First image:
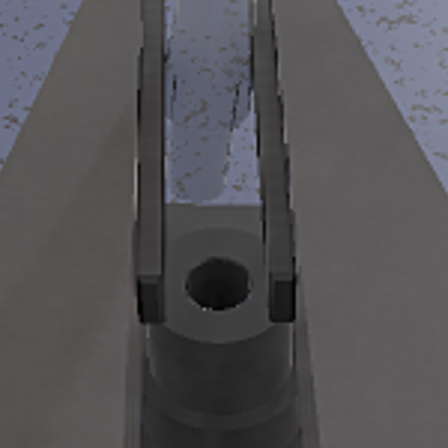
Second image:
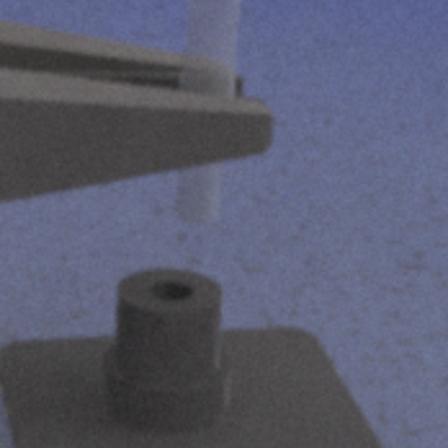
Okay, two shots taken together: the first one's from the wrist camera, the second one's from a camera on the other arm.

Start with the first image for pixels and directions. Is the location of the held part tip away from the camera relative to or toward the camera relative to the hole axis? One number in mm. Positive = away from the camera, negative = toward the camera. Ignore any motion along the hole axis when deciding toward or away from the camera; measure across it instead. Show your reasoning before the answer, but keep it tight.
The first image: tip at x=195, y=181, hole at x=218, y=283
The second image: tip at x=195, y=213, hole at x=170, y=290
Let g be the gap along the axis, d the offset away from the first image's camera, and s the offset to the right in the first image
s ≈ -2.1 mm
In the first image it looks 11.0 mm out along the axis: 0.65 g + 0.76 d + 0.01 s = 11.0
In the second image it looks 3.5 mm across the axis (right is positive): 0.96 d + 0.27 s = 3.5
Solving: g = 12.0 mm, d = 4.2 mm
=> +4.2

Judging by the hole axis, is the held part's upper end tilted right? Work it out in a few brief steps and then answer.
Tip at x=195, y=181
20 mm back along its center line: x=211, y=41
If it were straight, that would be at x=189, y=41
The difference has a component of 22.6 px right
At about 9.96 px/mm, that's 22.6 / 9.96 = 2.3 mm
Its upper end leans asin(2.3 / 20) = 7° that way, so its tip points left
=> Yes
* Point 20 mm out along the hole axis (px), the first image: x=214, y=155
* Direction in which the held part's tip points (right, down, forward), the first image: [-0.04, 0.77, 0.64]
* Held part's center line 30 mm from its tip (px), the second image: x=211, y=34
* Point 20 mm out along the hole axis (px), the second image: x=175, y=171
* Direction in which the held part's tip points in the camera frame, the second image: [-0.10, 0.83, 0.55]
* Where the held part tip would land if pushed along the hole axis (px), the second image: x=192, y=282
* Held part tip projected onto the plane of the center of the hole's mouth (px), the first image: x=198, y=255

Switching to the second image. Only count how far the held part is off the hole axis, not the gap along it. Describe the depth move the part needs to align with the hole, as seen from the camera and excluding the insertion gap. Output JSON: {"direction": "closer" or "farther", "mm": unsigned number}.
{"direction": "closer", "mm": 3.2}

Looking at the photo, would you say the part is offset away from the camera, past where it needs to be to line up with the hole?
Yes
